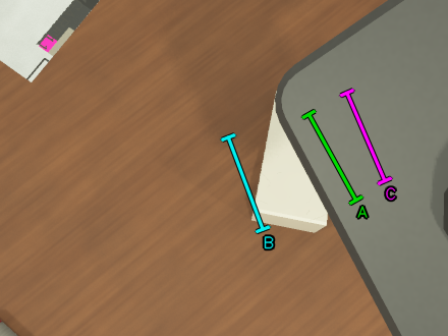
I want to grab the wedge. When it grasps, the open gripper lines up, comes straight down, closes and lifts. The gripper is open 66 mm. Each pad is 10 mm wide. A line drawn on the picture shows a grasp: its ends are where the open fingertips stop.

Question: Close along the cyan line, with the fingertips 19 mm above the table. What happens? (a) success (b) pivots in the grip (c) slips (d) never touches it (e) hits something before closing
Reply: c
